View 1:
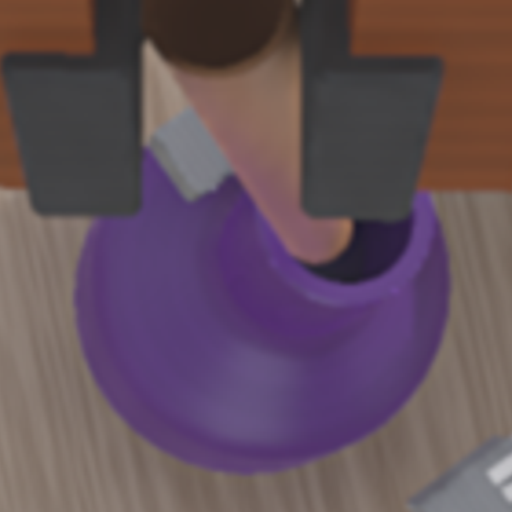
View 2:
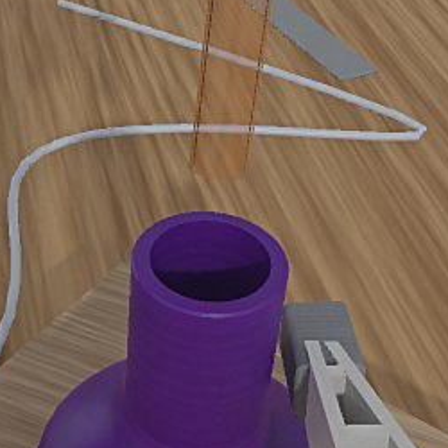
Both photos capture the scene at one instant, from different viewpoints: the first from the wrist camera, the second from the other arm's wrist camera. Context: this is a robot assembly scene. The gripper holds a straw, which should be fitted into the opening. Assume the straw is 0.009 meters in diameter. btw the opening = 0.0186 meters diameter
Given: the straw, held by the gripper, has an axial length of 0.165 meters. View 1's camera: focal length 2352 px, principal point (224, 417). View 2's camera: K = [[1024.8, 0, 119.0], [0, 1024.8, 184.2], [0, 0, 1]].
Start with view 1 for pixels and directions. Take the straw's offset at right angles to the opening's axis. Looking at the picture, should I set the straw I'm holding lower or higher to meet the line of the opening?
higher
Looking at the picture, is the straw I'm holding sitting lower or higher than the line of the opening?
lower
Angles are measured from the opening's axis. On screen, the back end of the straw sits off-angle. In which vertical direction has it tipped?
Down
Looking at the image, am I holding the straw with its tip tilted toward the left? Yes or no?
No
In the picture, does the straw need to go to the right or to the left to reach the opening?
It needs to go to the right.
